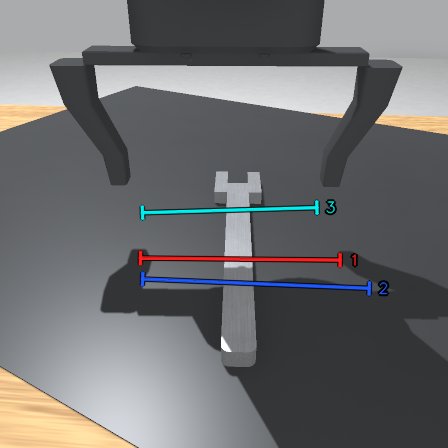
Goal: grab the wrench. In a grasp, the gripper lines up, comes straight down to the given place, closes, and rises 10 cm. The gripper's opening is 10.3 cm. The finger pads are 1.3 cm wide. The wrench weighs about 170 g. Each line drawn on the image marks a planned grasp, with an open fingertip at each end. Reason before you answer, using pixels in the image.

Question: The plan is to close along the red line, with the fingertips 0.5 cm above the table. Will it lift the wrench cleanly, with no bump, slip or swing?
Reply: Open fingertips: (140, 258) and (340, 260)
Way in: clear.
The fingers overlap it by 0.3 cm from their tips.
Width at the pads: 1.3 cm
Once gripped, the pads press on it head-on.
Weight: about 170 g
Center of mass: (237, 233), 2.6 cm horizontally from the middle of where it's gripped
The pads can hold that.
Answer: Yes
